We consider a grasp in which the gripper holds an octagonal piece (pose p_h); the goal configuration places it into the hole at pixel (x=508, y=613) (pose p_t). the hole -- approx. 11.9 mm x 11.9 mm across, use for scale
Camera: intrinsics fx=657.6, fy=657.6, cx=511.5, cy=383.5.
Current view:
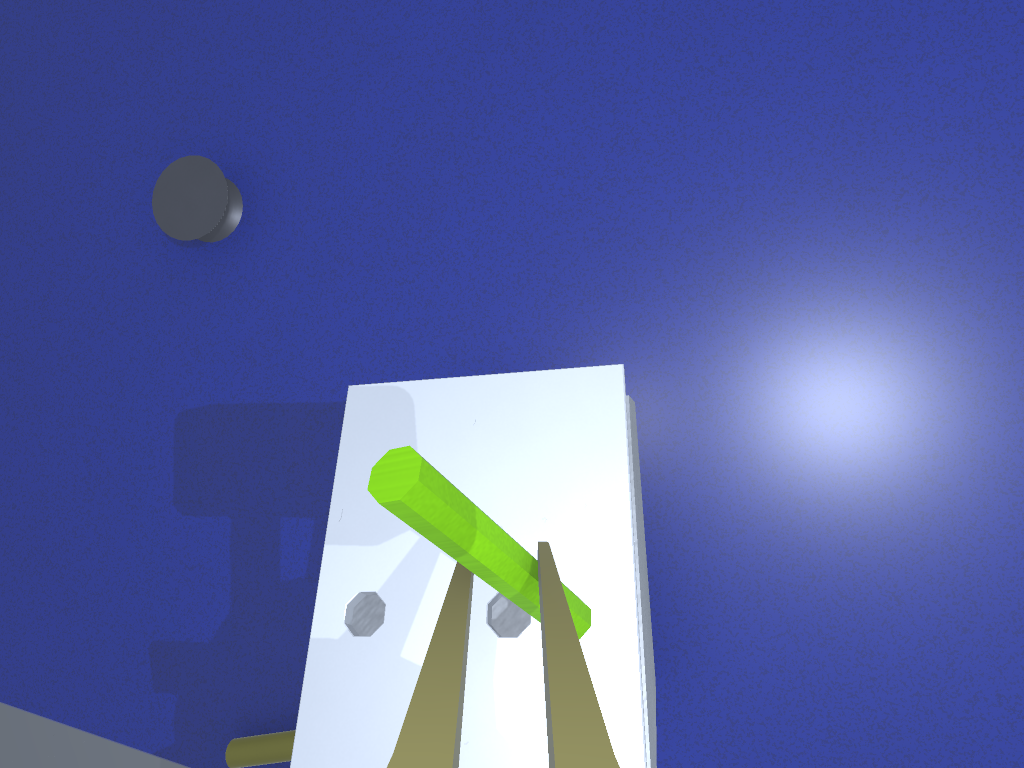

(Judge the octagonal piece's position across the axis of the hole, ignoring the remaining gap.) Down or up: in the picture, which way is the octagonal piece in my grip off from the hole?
down
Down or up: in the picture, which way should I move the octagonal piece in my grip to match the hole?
up
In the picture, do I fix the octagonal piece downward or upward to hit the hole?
Fix it upward in the picture.
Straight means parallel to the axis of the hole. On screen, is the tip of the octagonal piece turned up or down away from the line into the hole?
down
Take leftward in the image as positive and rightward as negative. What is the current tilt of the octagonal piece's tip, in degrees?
-13.2°
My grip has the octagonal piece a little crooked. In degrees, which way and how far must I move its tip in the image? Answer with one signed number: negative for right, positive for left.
13.2°
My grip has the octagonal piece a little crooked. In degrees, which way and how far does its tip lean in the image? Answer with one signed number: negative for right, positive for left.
-13.2°
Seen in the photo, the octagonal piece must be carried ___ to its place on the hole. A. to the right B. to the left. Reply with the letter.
B
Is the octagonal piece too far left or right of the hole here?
right
